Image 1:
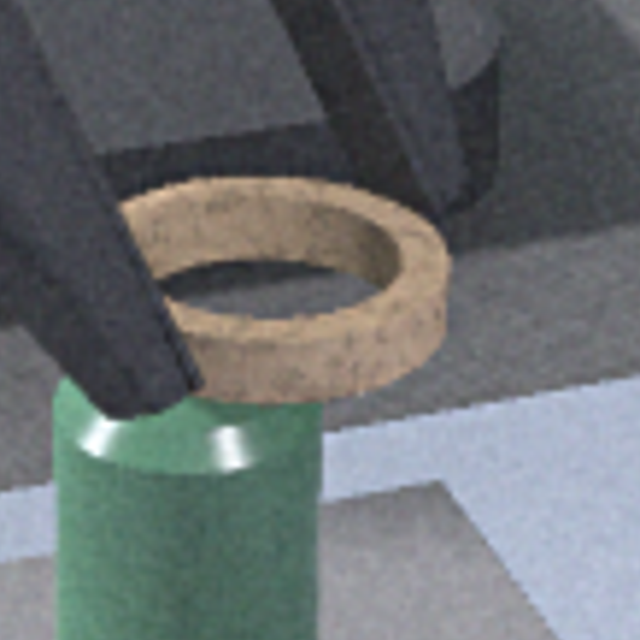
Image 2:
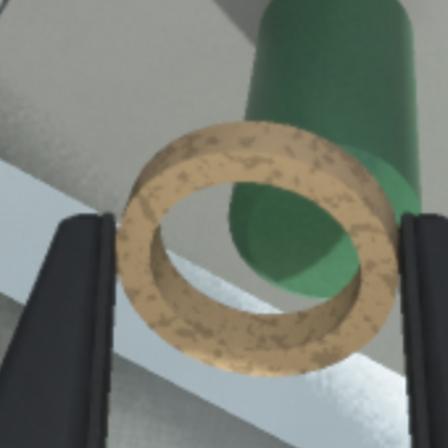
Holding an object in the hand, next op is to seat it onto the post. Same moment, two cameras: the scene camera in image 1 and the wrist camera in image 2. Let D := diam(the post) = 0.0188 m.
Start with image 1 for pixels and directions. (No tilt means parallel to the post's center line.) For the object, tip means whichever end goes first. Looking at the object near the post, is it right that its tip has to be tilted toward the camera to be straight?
No

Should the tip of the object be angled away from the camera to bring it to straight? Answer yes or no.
yes

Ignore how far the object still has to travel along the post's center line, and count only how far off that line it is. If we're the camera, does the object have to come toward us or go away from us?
toward us

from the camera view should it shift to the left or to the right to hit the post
to the left
